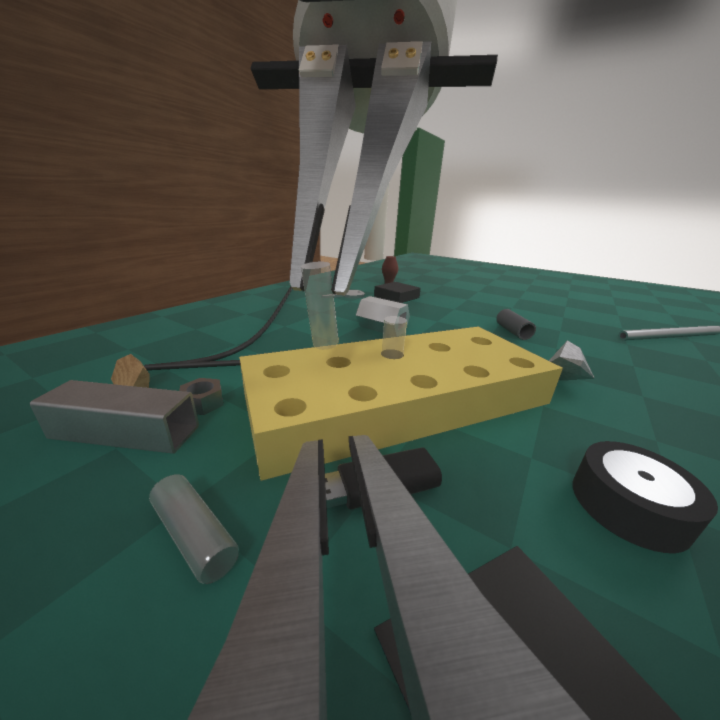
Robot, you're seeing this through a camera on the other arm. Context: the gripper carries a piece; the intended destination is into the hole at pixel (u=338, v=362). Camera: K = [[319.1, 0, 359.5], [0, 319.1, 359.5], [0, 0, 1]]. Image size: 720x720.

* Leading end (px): (326, 344)
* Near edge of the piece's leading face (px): (325, 349)
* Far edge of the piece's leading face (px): (326, 339)
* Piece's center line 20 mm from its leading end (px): (320, 304)
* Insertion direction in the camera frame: [-0.04, 0.90, 0.44]
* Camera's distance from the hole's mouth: 17.1 cm
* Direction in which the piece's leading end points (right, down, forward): [0.07, 0.86, 0.50]
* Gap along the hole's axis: 15.1 mm
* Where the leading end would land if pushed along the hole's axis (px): (326, 371)
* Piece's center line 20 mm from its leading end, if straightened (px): (325, 303)

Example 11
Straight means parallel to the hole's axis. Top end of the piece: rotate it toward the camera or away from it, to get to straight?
Away

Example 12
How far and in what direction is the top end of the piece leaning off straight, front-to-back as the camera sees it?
3° toward the camera

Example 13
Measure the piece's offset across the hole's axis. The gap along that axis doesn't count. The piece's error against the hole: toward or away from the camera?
Toward

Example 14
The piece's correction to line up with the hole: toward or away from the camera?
Away

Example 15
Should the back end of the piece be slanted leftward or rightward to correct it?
It should be slanted rightward.

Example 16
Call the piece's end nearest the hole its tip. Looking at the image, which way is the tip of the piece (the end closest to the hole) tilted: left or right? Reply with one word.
right
